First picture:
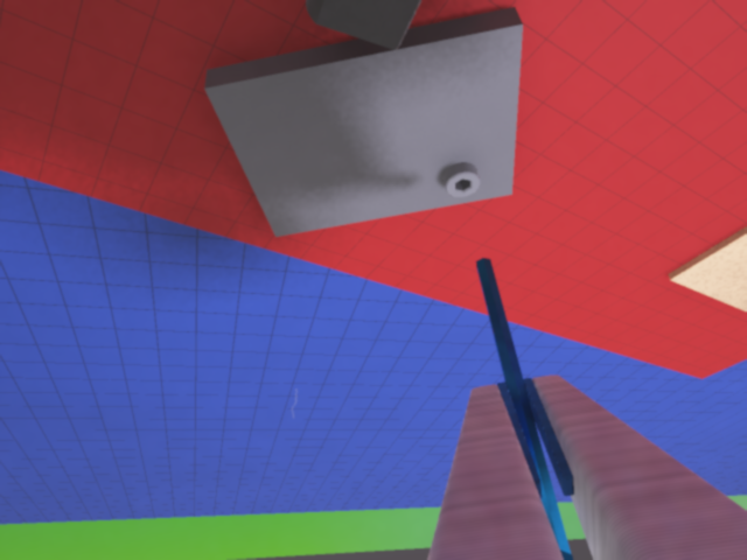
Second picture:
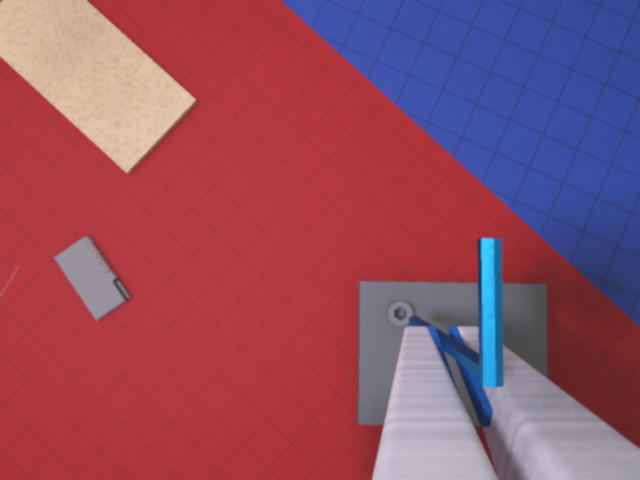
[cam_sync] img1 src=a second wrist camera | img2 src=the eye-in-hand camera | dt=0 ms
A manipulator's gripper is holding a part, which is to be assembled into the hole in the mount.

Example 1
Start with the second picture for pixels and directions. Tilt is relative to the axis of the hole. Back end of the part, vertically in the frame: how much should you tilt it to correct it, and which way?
2°, up

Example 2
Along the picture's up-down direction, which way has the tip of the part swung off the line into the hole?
Upward

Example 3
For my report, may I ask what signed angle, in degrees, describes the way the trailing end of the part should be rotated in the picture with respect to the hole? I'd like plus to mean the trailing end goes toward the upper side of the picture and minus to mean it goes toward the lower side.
+2°
